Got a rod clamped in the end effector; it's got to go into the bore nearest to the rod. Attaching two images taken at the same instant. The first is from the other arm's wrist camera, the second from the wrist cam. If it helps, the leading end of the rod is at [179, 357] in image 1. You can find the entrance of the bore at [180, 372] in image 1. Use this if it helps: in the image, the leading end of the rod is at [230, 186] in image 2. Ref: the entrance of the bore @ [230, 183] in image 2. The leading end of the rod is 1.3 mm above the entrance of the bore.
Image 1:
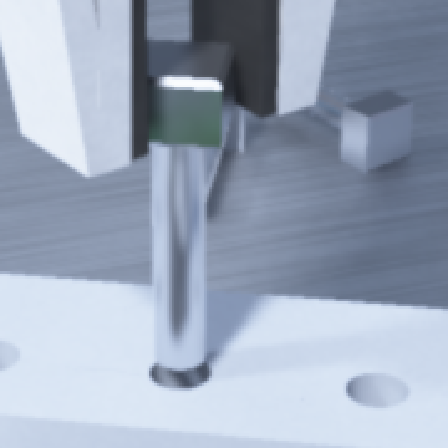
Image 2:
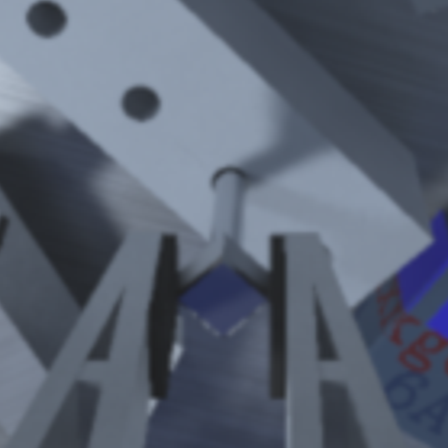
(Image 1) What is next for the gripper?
It's lined up and straight, so guide it straight in.
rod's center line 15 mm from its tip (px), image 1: [178, 206]
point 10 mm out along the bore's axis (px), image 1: [179, 274]
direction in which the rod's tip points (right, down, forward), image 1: [0.01, 0.87, 0.50]
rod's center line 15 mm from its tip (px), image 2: [226, 241]
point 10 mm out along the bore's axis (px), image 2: [227, 219]
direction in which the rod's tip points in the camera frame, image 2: [0.00, -0.37, 0.93]
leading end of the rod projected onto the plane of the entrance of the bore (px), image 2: [231, 181]
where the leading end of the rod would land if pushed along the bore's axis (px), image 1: [179, 370]
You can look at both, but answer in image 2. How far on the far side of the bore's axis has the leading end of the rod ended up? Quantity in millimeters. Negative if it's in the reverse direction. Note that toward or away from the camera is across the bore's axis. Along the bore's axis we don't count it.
-0.3
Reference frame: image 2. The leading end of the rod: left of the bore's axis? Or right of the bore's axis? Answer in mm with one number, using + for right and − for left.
0.1
